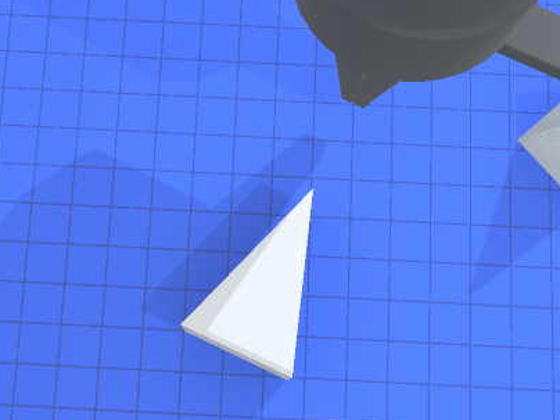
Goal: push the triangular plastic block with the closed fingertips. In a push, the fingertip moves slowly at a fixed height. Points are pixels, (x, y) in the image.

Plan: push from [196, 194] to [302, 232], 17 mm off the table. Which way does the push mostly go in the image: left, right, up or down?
right

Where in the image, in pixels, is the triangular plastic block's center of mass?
[260, 300]

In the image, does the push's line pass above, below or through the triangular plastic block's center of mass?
Above it

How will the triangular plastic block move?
It slides, and turns clockwise by about 25° (seen from above).
